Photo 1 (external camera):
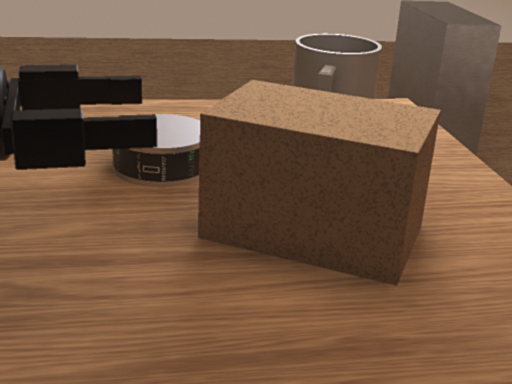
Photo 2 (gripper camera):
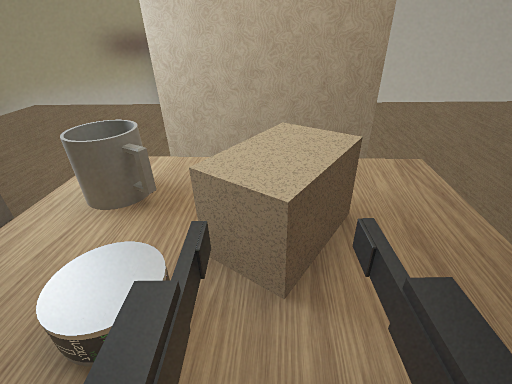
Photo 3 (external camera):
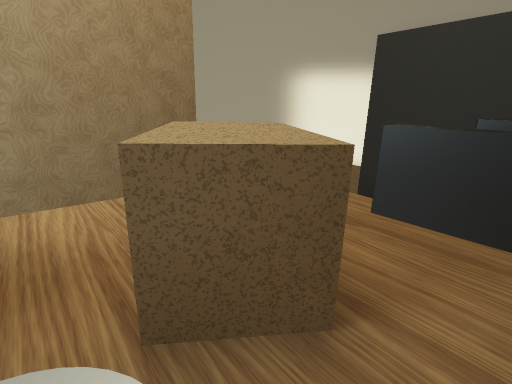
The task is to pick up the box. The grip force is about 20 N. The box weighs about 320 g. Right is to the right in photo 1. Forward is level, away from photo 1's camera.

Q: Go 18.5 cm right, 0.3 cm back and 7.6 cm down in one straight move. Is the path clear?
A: No
